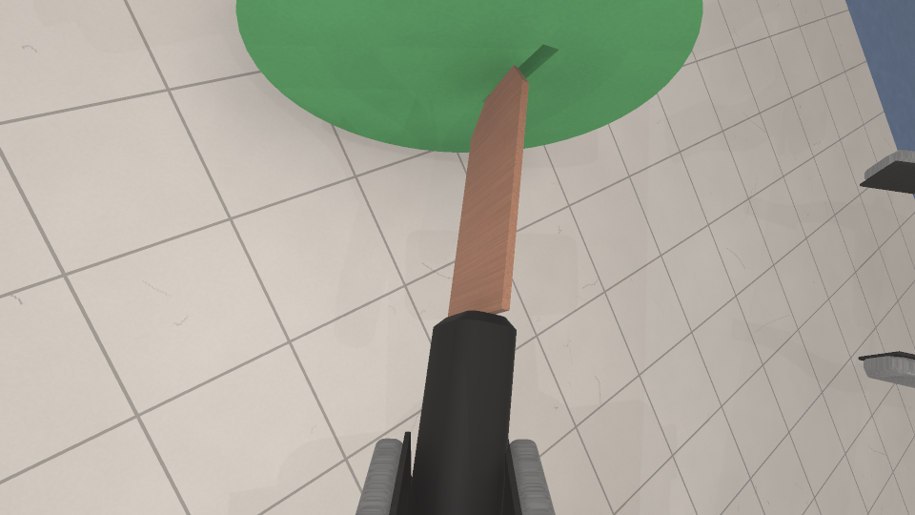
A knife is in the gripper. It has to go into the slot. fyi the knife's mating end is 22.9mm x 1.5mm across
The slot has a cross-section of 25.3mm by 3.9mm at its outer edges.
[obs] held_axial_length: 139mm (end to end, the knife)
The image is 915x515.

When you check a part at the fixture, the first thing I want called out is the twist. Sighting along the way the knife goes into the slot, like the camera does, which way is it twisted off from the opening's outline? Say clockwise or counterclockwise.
counterclockwise
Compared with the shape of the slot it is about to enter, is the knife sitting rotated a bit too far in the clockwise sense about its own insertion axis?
No
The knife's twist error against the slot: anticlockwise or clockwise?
The twist error is anticlockwise.
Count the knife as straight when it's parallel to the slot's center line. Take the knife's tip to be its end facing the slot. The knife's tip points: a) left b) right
b
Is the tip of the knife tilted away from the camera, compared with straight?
Yes
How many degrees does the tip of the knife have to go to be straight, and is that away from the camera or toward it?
12°, toward the camera
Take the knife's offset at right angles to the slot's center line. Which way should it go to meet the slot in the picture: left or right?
Right
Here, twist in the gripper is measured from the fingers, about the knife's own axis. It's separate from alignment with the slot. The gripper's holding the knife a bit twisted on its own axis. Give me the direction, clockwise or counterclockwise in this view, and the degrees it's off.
Clockwise, 24°
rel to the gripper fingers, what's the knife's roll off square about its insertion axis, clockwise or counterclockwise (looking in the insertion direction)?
clockwise
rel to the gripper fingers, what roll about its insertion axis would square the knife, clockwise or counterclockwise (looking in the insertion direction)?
counterclockwise
